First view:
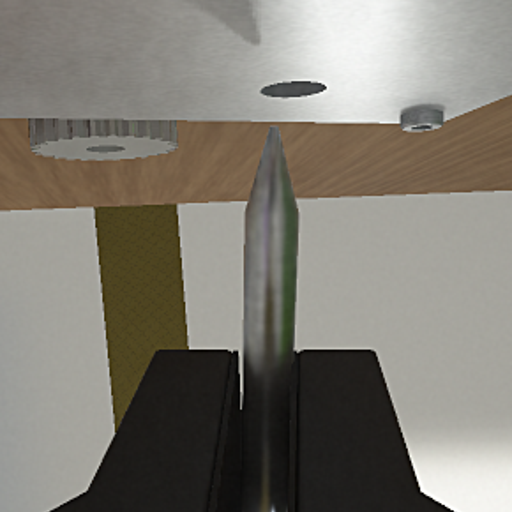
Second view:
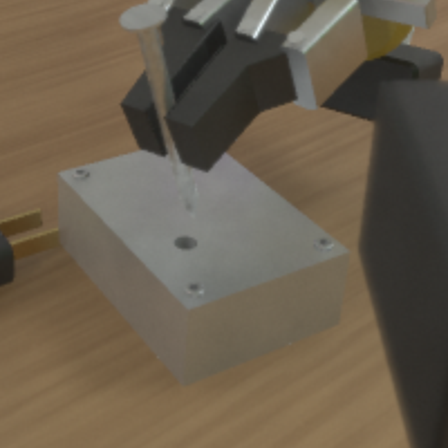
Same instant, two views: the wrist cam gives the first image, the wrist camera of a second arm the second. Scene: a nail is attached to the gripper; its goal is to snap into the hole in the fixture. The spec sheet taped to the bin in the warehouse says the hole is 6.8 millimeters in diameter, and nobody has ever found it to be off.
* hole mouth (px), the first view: (293, 89)
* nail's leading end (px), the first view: (274, 126)
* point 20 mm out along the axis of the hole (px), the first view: (305, 288)
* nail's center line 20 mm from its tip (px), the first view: (269, 328)
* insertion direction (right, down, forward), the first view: [-0.06, -0.99, -0.14]
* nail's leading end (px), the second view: (194, 217)
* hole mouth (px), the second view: (185, 243)
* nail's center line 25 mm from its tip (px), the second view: (177, 151)
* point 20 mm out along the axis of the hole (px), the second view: (188, 183)
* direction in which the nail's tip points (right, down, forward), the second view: [0.20, 0.77, 0.60]
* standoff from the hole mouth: 4.7 mm
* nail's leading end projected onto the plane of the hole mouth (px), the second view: (193, 230)
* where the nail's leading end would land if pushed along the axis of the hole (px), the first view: (270, 74)
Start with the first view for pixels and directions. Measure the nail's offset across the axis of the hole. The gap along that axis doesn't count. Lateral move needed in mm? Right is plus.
2.1 mm
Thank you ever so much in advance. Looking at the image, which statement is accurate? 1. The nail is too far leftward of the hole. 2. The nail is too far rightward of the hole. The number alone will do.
1
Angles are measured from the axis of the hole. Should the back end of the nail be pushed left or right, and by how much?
Right, 5.5°
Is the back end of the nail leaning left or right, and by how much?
Left, 5.5°
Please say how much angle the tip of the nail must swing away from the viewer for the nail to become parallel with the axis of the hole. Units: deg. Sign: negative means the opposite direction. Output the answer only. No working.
15.2
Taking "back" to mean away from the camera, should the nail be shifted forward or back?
back
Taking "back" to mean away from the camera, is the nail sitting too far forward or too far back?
too far forward
